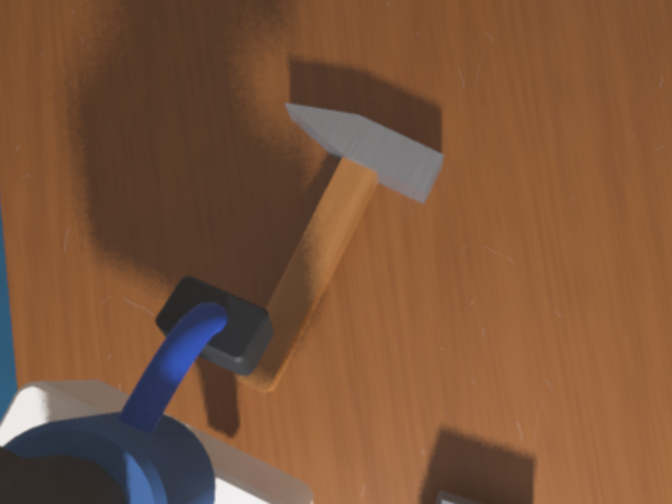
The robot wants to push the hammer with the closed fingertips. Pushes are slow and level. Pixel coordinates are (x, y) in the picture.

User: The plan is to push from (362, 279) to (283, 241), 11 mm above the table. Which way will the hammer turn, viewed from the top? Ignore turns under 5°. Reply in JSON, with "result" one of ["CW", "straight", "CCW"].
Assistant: {"result": "CW"}
